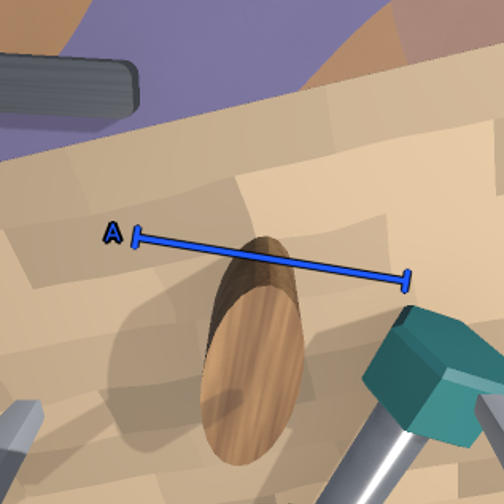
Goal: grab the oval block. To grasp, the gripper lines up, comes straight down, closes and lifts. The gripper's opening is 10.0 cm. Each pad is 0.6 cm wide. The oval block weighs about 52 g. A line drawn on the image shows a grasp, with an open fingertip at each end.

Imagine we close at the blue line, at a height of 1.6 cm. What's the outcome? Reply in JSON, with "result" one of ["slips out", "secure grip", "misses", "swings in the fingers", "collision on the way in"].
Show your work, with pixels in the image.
Open fingertips: (136, 237) and (406, 281)
Way in: clear.
The fingers overlap it by 2.3 cm from their tips.
They meet a corner or a slope.
That's too steep for friction to hold.
Answer: {"result": "slips out"}
